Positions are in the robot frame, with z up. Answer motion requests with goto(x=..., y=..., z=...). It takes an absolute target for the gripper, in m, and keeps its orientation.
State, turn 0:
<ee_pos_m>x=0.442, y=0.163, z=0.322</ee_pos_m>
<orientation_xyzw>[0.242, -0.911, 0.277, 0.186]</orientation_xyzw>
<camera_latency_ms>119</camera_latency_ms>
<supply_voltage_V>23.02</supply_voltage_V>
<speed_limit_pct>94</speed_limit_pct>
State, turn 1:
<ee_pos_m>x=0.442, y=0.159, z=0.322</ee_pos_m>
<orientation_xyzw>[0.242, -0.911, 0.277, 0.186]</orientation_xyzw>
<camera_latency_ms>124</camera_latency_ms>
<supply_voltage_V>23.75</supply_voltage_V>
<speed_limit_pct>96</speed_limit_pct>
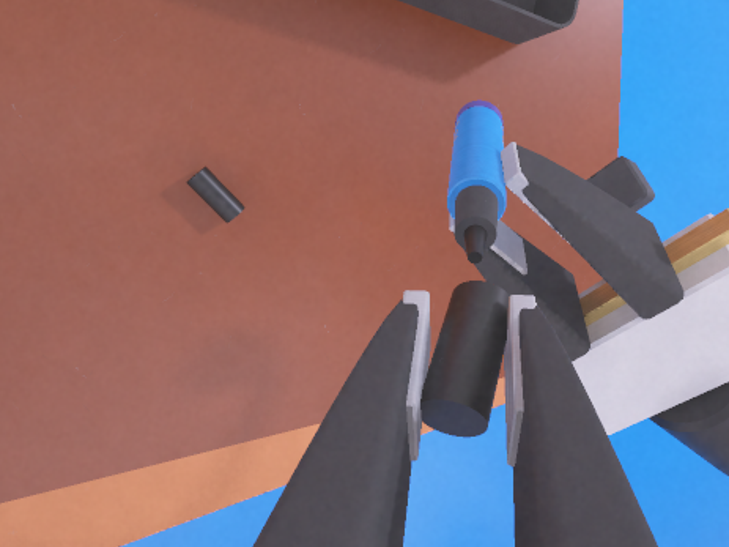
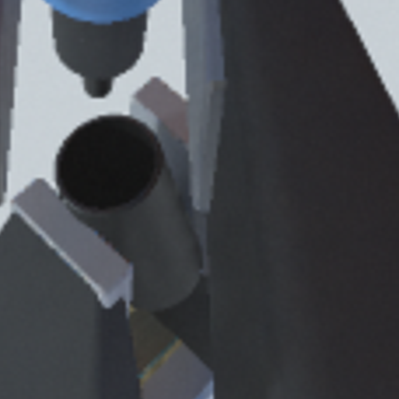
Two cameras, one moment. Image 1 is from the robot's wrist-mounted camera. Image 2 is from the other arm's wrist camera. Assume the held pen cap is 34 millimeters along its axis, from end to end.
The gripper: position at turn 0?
x=0.442, y=0.163, z=0.322
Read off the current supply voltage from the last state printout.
23.75 V
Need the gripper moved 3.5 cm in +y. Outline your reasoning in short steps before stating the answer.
Now at x=0.442, y=0.159, z=0.322
Move by x=0.000, y=0.035, z=0.000
x: 0.442 + 0.000 = 0.442
y: 0.159 + 0.035 = 0.194
z: 0.322 + 0.000 = 0.322
Answer: goto(x=0.442, y=0.194, z=0.322)
